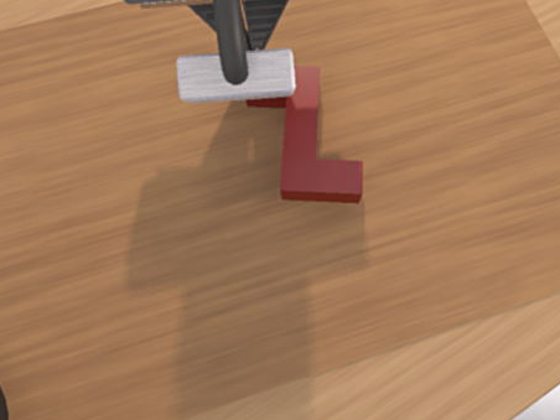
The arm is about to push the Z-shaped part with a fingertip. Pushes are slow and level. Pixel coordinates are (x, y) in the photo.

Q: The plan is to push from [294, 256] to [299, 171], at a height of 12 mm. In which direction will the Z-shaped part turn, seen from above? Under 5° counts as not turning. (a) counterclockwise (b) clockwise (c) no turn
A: c
